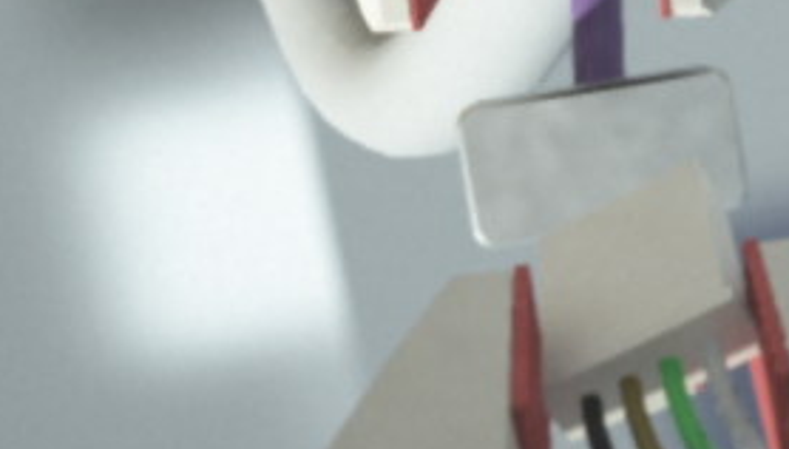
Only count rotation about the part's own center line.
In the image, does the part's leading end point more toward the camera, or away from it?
away
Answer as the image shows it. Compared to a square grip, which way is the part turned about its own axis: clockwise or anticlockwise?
anticlockwise
